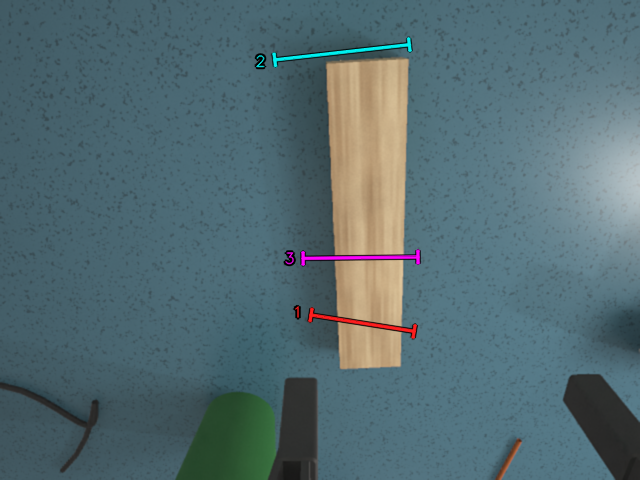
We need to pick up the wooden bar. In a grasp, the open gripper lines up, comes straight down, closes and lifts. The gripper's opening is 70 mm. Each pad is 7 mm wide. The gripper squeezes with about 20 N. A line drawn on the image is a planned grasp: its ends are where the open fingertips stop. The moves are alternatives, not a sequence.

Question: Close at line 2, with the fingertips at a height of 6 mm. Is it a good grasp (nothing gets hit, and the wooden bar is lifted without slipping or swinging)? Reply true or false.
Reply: false

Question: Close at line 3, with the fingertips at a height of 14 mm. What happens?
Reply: It's held firmly, and lifts cleanly.
